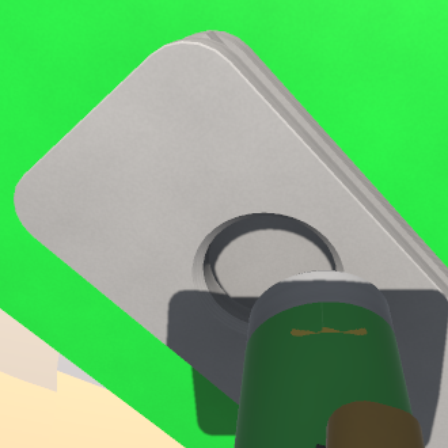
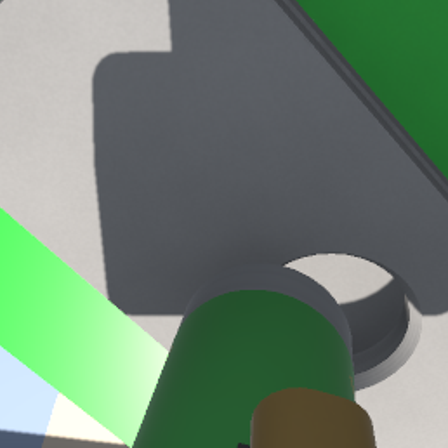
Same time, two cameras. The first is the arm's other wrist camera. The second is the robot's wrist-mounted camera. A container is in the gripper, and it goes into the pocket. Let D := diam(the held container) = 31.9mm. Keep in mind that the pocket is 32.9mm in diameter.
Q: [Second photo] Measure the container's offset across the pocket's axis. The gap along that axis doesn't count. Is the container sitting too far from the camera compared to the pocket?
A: No
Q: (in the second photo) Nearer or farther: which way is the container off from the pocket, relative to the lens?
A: Nearer
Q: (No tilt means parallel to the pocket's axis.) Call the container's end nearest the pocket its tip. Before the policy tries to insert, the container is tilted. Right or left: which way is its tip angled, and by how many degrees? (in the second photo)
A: Right, 5 degrees
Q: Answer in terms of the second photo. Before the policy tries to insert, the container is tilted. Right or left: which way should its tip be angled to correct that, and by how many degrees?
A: Left, 5 degrees
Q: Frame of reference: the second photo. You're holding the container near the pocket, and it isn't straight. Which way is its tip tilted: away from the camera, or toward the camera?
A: away
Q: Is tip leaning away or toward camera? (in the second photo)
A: away
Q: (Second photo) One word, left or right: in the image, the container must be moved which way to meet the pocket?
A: right
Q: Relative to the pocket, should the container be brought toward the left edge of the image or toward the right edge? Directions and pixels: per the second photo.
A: It should be brought toward the right edge.
